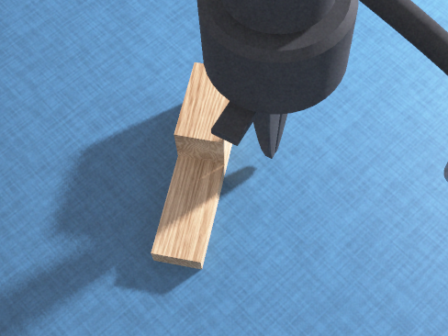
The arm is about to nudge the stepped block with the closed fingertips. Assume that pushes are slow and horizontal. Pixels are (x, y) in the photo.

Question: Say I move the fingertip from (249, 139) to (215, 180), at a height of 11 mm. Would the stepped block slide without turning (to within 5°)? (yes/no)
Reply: no
